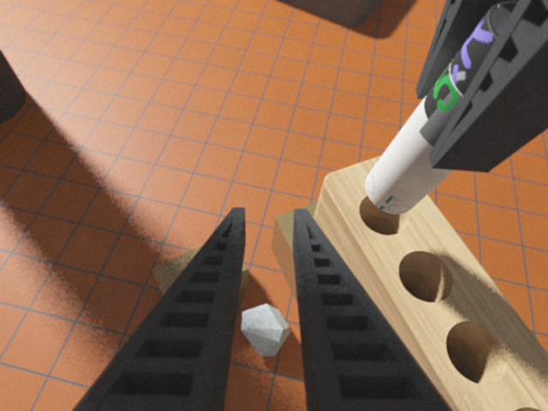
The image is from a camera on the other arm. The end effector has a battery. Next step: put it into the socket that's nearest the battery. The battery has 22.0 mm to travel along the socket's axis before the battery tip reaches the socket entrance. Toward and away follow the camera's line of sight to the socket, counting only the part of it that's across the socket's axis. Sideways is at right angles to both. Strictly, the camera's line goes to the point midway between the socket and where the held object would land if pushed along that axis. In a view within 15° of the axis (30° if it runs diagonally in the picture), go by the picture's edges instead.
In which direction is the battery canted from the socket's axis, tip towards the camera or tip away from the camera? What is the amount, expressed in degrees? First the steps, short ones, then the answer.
Tip at [390, 190]
30 mm back along its center line: [437, 138]
If it were straight, that would be at [424, 129]
The difference has a component of 1.7 px towards the camera
At about 2.59 px/mm, that's 1.7 / 2.59 = 0.7 mm
Its tail end leans asin(0.7 / 30) = 1° that way, so its tip points away from the camera
Final answer: away, 1 deg
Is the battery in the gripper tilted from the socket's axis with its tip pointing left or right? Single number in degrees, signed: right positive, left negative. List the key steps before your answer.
Tip at [390, 190]
30 mm back along its center line: [437, 138]
If it were straight, that would be at [424, 129]
The difference has a component of 15.6 px right
At about 3.82 px/mm, that's 15.6 / 3.82 = 4.1 mm
Its tail end leans asin(4.1 / 30) = 8° that way, so its tip points left
Final answer: -8
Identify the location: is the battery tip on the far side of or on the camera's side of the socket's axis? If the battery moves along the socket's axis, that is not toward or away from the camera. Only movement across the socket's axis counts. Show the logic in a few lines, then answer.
Tip at [390, 190], socket at [383, 213]
Gap along the axis ≈ 22.0 mm
Pushed straight in, it lands at [373, 221]
Its miss has a component of 12.4 px towards the camera
Scale that way ≈ 2.12 px/mm
Offset = 12.4 / 2.12 = 5.8 mm
Final answer: camera's side
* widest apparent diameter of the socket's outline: 51 px
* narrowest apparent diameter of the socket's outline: 41 px
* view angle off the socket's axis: 35 deg
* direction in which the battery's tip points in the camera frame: [-0.15, 0.45, 0.88]
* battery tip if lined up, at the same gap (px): [402, 181]
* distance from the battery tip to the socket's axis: 6.1 mm
